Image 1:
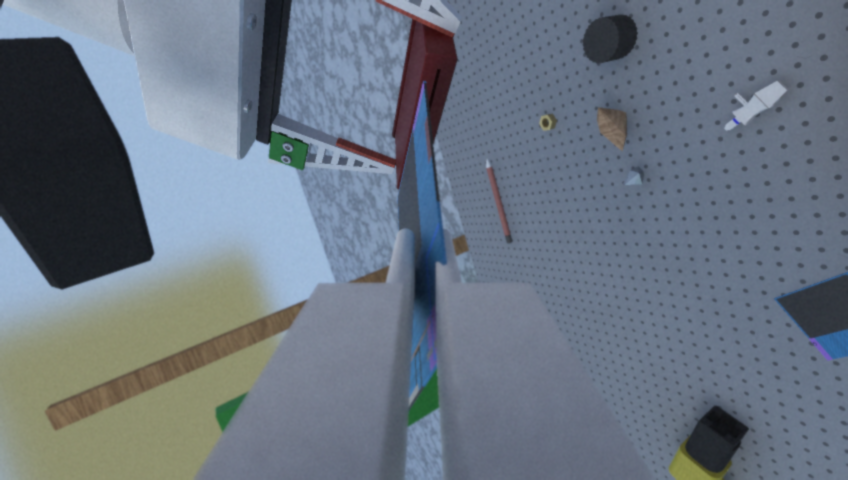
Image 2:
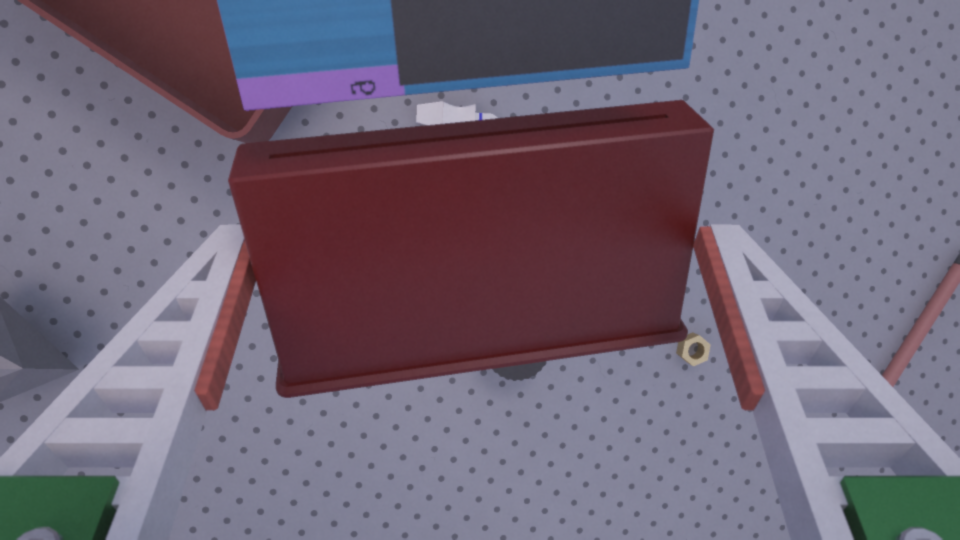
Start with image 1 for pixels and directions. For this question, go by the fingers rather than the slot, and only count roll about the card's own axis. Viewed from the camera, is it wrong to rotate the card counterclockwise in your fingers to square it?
No
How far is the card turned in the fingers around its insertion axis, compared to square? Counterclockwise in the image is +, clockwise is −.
-12°
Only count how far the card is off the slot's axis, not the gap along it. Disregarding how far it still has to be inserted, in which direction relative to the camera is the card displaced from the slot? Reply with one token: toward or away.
toward
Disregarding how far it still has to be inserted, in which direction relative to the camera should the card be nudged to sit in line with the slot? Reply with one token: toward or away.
away
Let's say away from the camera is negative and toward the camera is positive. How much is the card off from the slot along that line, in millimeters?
+2.0 mm
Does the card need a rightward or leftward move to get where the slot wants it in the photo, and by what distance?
Rightward, 5.2 mm
